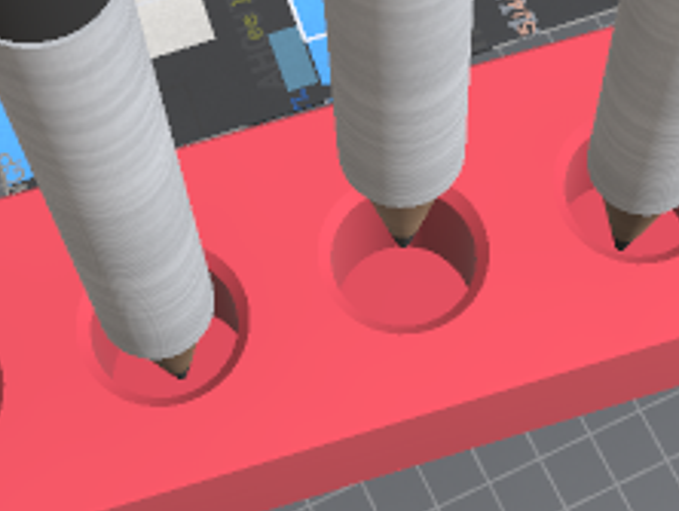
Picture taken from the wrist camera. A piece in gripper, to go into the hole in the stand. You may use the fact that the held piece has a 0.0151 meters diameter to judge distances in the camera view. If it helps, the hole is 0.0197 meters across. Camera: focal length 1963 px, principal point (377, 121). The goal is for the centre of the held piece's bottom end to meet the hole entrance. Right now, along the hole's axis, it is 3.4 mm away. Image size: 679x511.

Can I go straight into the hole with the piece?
Yes. It's lined up and straight, so guide it straight in.
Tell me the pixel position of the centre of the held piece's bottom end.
(403, 243)
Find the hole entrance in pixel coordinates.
(403, 252)
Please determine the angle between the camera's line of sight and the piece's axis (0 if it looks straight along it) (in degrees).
21
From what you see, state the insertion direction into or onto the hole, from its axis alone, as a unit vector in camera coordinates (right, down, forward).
[0.01, 0.41, 0.91]
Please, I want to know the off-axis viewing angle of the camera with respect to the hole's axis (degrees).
20
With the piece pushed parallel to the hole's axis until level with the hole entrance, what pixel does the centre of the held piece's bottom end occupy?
(403, 252)
